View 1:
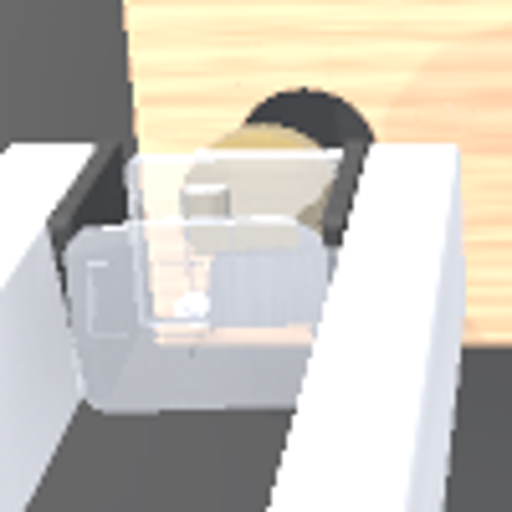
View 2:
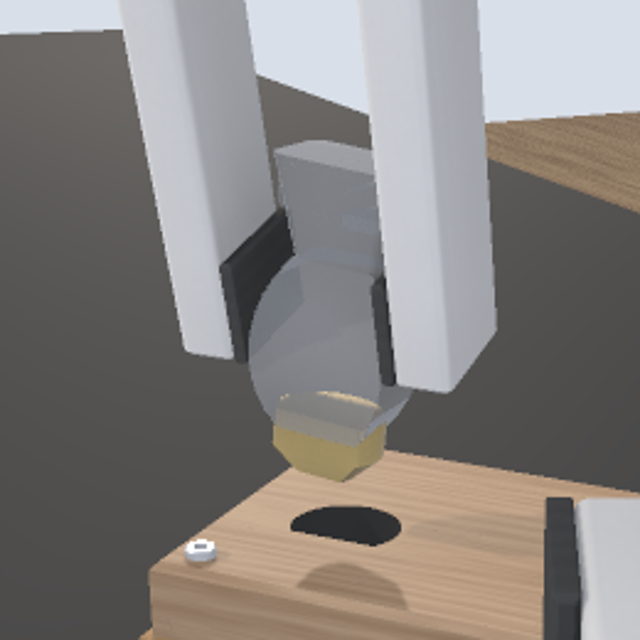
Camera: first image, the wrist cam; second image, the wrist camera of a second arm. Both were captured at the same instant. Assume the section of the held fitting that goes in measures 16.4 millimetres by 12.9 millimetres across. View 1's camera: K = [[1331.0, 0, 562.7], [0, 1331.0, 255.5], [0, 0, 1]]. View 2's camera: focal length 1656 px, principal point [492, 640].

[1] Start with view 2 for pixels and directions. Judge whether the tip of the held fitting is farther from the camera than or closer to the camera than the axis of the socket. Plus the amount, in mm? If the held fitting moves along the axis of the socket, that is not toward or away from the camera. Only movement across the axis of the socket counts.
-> 0.2 mm closer
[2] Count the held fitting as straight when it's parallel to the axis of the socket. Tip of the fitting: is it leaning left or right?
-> Left.
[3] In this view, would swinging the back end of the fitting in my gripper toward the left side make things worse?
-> No
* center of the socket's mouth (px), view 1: [307, 159]
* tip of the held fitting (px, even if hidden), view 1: [270, 191]
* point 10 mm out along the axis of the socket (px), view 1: [291, 181]
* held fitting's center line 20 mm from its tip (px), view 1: [246, 236]
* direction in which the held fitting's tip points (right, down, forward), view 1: [-0.09, -0.26, 0.96]
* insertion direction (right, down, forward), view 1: [0.00, -0.30, 0.95]
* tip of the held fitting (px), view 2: [325, 472]
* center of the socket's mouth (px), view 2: [346, 526]
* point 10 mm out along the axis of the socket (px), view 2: [345, 464]
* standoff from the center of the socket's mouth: 8.9 mm
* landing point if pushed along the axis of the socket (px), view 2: [326, 527]
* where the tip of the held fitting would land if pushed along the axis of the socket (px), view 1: [286, 172]
